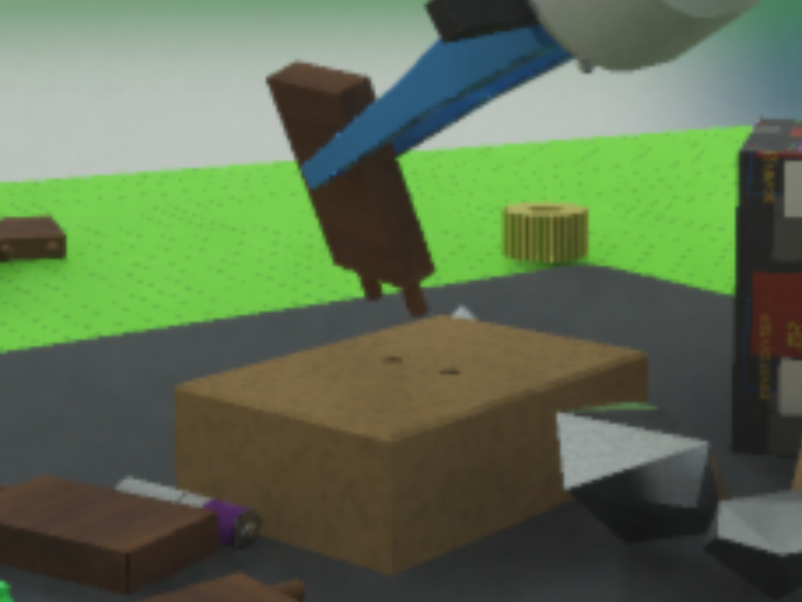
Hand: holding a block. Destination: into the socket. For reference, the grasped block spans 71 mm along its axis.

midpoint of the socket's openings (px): (420, 366)
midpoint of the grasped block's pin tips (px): (397, 305)
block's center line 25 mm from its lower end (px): (369, 227)
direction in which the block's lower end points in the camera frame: [0.28, 0.87, 0.40]
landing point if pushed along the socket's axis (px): (397, 369)

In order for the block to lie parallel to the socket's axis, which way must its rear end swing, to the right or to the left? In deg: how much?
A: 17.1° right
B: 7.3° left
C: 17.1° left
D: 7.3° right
A

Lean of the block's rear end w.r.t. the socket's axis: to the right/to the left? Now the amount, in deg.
17.1° left

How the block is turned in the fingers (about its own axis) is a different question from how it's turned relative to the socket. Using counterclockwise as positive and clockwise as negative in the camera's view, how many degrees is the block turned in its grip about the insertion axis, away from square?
-17.6°

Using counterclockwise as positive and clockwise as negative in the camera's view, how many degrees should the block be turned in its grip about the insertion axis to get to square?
+17.6°

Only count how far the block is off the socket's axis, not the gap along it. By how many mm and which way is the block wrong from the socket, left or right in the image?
6.5 mm left

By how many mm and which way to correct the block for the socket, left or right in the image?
6.5 mm right

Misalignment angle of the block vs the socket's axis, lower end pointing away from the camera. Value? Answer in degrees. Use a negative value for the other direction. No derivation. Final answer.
16.0

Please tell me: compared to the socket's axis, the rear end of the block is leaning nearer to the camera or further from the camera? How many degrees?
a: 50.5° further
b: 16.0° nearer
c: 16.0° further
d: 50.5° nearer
b

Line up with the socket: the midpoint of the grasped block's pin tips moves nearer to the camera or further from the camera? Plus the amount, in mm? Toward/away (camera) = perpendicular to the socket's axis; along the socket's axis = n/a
Can't tell exactly from this view: probably between 9.0 mm nearer and 7.0 mm further. I'd look again from closer, or from another side.

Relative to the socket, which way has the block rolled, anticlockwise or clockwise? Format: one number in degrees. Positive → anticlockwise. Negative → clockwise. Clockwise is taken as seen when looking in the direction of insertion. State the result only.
-14.0
